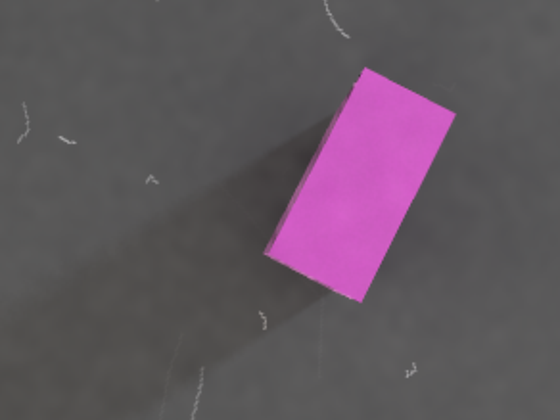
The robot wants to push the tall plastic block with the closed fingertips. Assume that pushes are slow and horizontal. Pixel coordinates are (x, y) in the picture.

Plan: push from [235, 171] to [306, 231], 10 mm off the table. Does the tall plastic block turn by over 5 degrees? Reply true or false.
true
